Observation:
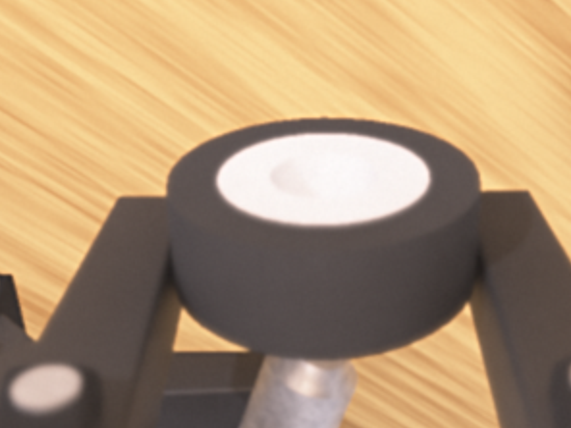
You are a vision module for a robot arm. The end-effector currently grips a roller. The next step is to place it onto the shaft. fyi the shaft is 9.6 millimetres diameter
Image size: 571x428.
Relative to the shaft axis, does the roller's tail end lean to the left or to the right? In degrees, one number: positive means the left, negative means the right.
18.9
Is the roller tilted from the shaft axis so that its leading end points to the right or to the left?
Right
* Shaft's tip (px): x=319, y=351
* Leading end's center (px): x=325, y=278
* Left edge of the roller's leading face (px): x=184, y=265
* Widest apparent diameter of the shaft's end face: 56 px
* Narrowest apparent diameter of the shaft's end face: 32 px
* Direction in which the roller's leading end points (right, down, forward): [0.01, 0.89, 0.45]
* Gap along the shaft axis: 8.3 mm
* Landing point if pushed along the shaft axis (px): x=299, y=346
